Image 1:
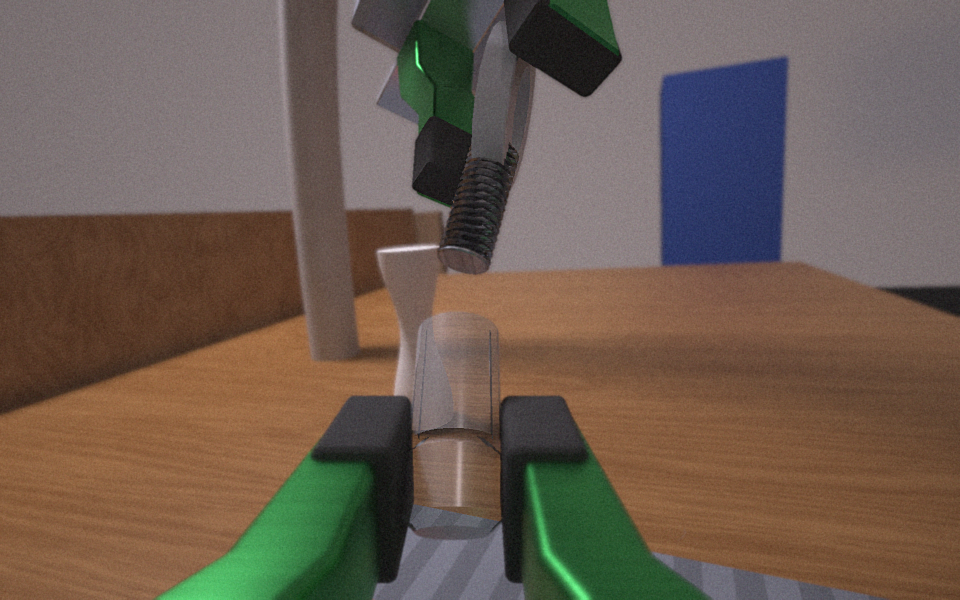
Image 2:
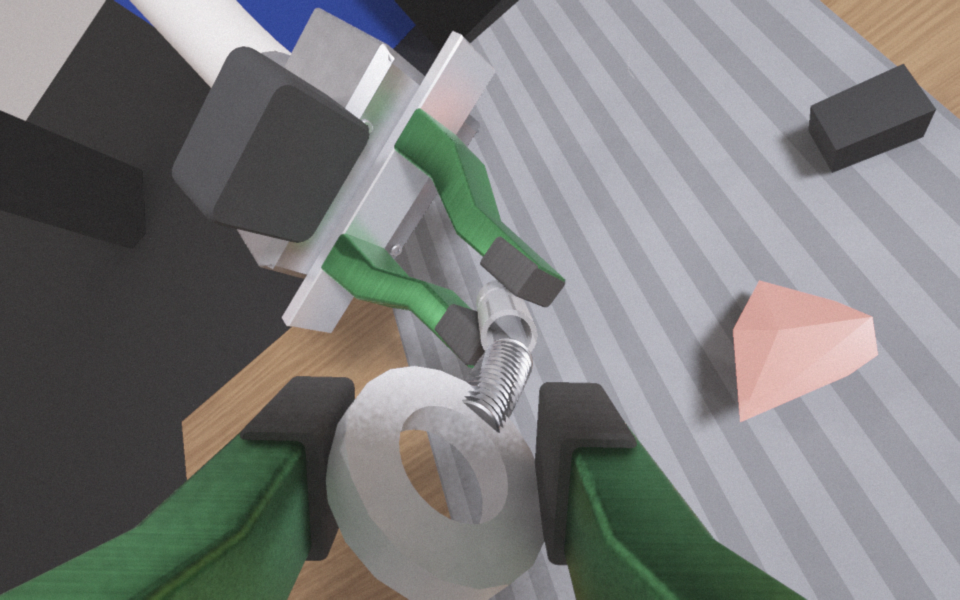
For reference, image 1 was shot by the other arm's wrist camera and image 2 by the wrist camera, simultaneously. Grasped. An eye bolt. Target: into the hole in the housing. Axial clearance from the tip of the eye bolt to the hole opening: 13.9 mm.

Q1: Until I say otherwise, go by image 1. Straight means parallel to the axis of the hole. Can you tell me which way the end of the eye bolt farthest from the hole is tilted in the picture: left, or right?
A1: Right
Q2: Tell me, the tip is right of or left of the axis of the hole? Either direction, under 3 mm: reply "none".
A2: none
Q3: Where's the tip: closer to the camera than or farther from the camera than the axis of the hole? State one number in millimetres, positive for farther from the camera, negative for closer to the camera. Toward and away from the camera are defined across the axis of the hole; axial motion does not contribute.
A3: -1.3
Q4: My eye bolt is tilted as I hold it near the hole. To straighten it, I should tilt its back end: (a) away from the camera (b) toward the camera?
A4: a
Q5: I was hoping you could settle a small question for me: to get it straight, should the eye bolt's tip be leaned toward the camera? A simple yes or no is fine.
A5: Yes
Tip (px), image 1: (462,262)
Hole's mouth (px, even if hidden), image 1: (458,334)
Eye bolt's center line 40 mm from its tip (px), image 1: (512,90)
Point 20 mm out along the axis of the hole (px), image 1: (461,242)
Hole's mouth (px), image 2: (509,336)
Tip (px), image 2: (509,359)
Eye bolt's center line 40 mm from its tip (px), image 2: (426,501)
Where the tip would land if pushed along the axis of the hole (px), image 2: (503,334)
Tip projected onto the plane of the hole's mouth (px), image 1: (460,329)
